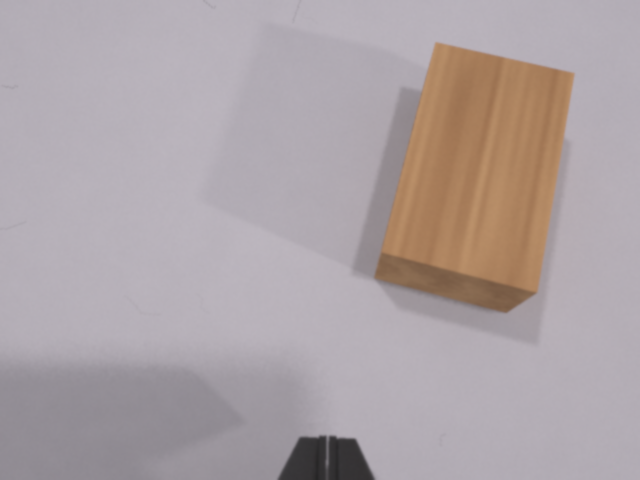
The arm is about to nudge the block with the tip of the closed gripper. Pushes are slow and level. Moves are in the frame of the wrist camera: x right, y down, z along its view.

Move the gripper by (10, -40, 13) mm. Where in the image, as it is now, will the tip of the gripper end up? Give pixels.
(378, 232)

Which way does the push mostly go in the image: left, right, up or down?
up

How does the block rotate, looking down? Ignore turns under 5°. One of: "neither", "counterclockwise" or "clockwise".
clockwise
